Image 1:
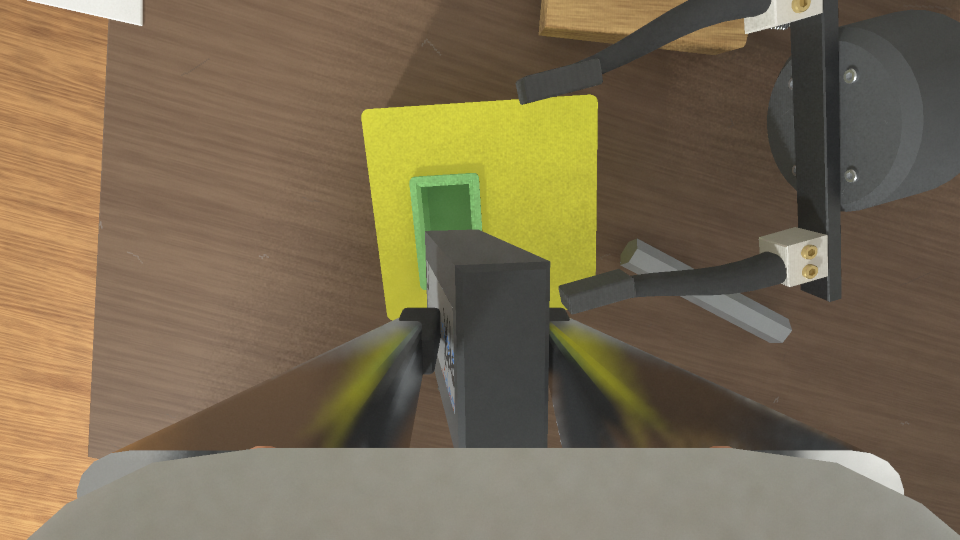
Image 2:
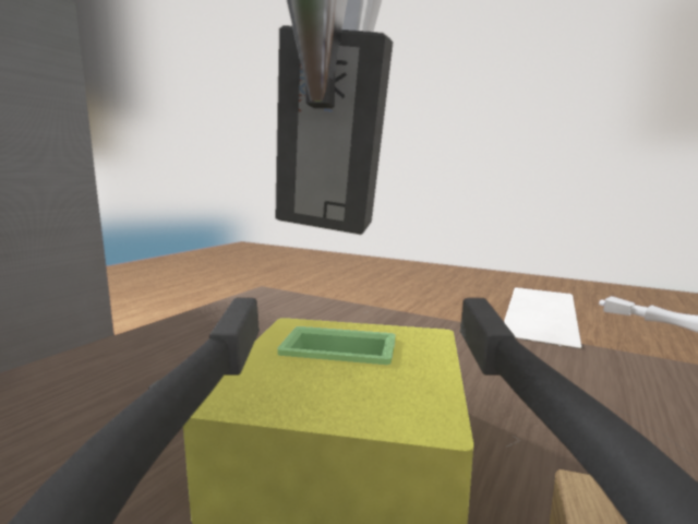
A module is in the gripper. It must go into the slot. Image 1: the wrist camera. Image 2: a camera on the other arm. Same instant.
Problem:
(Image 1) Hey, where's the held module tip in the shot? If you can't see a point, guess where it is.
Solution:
(452, 287)
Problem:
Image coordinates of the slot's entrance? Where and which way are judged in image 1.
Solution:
(448, 233)
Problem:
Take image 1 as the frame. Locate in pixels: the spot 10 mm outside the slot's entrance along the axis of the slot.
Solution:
(447, 239)
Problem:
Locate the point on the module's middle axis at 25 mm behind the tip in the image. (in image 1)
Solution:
(464, 306)
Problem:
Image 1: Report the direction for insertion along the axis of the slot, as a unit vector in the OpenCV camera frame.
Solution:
[-0.01, -0.30, 0.95]
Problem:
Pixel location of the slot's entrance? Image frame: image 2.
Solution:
(338, 341)
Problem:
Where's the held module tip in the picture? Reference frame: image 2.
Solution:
(324, 222)
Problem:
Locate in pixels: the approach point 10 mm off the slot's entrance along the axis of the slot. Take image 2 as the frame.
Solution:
(339, 319)
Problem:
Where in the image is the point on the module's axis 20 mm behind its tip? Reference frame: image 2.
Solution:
(327, 174)
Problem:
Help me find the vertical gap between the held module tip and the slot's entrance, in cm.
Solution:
5.33
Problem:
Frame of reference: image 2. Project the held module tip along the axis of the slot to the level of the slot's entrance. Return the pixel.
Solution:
(325, 343)
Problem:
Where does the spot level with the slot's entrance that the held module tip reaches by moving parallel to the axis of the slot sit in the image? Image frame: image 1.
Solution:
(457, 246)
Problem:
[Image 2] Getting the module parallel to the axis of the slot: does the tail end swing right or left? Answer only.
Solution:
Left
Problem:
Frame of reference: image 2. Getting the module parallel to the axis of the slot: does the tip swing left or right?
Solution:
Right
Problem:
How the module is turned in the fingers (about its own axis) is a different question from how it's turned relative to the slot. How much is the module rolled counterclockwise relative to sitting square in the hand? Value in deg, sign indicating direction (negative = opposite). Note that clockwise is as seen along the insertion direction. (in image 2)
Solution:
1
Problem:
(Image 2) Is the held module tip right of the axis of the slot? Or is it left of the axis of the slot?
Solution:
Left
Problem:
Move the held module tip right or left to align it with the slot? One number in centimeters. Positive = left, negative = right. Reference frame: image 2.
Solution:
-0.62
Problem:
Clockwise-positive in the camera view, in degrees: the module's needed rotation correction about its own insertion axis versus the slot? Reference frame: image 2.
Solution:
-4°
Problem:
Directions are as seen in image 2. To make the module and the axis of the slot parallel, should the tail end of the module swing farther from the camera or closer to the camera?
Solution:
Farther
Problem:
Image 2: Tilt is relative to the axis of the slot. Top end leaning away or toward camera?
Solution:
toward
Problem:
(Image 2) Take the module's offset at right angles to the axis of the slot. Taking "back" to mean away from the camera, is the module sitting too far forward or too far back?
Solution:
too far forward
